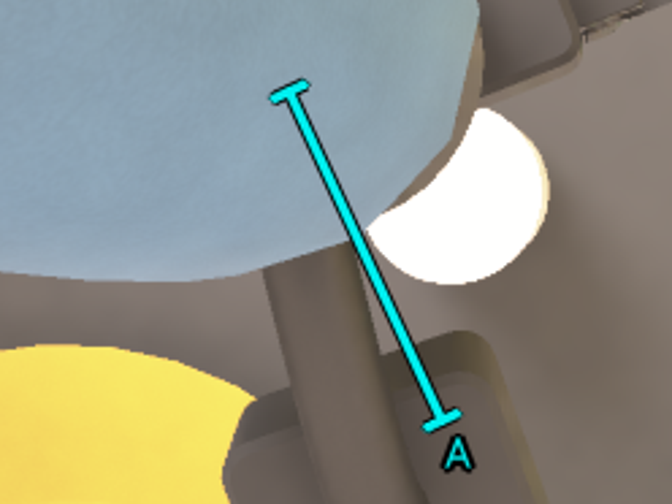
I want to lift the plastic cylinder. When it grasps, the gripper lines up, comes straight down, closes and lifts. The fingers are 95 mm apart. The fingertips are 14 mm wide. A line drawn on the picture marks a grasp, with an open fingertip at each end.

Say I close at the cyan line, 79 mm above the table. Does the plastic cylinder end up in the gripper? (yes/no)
no
